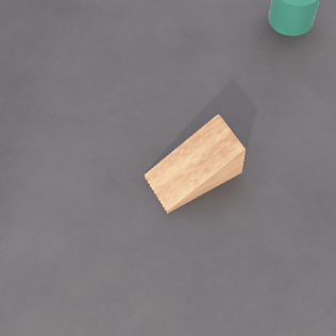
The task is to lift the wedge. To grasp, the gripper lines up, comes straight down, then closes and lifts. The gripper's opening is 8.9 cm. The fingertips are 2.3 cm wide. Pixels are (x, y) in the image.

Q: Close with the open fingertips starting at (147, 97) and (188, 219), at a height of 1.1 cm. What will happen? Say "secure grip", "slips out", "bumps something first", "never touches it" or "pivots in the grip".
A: secure grip
